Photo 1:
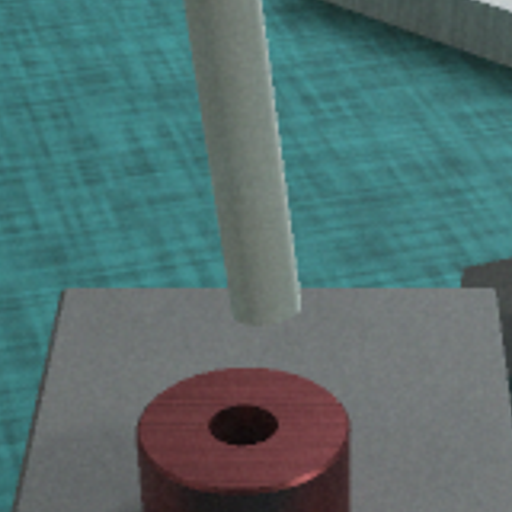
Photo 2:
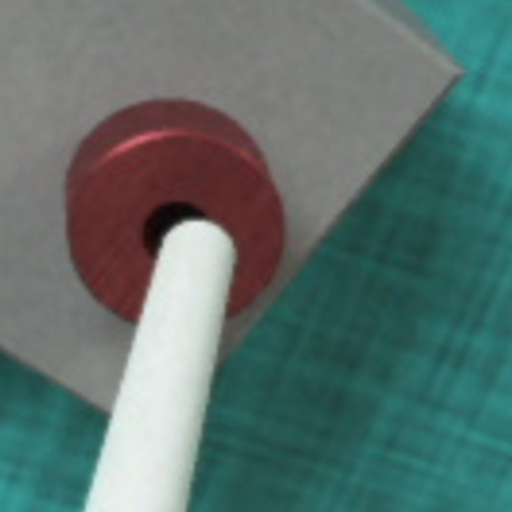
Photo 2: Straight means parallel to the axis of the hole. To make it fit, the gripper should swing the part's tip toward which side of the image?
Left
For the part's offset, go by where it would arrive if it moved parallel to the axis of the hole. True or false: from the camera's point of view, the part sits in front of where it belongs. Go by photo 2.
True
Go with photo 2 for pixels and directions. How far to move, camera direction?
2.2 mm away from the camera.
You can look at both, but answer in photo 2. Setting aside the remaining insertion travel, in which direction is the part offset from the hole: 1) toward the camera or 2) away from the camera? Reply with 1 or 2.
1
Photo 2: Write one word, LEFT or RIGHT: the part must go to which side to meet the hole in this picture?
LEFT
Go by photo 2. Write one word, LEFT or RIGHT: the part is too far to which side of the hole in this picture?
RIGHT
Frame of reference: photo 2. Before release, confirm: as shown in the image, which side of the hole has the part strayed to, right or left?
Right
